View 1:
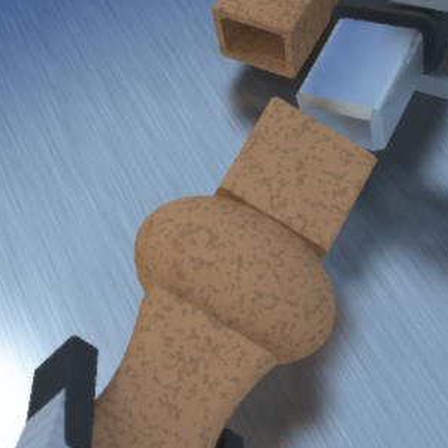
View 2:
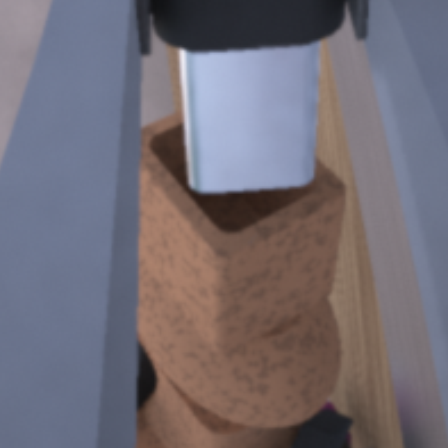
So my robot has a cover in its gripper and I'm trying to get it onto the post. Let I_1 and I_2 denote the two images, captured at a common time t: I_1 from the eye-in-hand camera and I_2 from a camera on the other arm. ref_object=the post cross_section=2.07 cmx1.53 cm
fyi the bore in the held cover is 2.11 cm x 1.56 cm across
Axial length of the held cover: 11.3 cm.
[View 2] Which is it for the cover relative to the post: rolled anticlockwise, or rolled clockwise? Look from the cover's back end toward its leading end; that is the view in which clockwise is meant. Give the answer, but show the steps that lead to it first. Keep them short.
Across its leading end, its midline runs from x=164, y=195 to x=293, y=132
Matched to the post, that would run from x=154, y=166 to x=307, y=159
So it's rolled about 31° clockwise
Answer: Clockwise
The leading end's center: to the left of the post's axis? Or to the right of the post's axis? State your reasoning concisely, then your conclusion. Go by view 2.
Leading end at x=231, y=163, post at x=247, y=140
Gap along the axis ≈ 7.5 mm
Pushed straight on, it lands at x=230, y=125
Its miss has a component of 16.8 px to the left
Scale that way ≈ 7.71 px/mm
Offset = 16.8 / 7.71 = 2.2 mm
Answer: Left
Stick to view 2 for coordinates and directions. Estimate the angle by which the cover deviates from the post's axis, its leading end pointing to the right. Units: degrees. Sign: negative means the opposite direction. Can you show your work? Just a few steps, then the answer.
Leading end at x=231, y=163
50 mm back along its center line: x=228, y=349
If it were straight, that would be at x=235, y=350
The difference has a component of 7.3 px to the left
At about 5.84 px/mm, that's 7.3 / 5.84 = 1.2 mm
Its back end leans asin(1.2 / 50) = 1° that way, so its leading end points to the right
Answer: 1
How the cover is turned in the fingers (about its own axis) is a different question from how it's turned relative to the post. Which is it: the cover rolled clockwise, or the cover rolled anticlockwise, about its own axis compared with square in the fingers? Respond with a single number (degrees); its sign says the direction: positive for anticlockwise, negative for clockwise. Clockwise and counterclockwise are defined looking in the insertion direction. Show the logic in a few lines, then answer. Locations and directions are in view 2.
Across its leading end, its midline runs from x=164, y=195 to x=293, y=132
Square in the fingers, that would run from x=188, y=213 to x=269, y=117
So it's rolled about 25° anticlockwise
Answer: 25
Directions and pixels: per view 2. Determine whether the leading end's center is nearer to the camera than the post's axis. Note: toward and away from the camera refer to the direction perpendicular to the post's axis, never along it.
No
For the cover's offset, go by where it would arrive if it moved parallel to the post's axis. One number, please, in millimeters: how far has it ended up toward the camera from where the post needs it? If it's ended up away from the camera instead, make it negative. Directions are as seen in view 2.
-2.7 mm
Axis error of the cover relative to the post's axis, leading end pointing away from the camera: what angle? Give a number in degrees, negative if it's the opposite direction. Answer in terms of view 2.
0
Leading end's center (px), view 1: x=310, y=145
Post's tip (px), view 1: x=337, y=128
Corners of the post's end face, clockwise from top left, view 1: x=300, y=105, x=369, y=120, x=373, y=150, x=308, y=134
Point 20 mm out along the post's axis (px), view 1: x=299, y=198
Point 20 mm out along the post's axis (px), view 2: x=248, y=234
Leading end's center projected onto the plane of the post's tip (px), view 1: x=324, y=119
